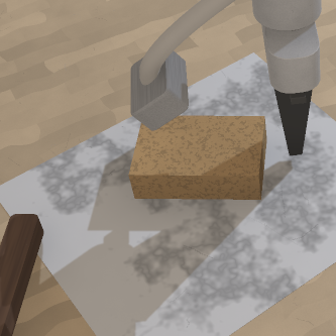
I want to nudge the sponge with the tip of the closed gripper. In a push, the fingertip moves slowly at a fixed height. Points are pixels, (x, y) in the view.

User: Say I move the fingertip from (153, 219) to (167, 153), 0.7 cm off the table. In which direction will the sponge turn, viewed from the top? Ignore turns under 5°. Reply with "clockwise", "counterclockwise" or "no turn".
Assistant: clockwise
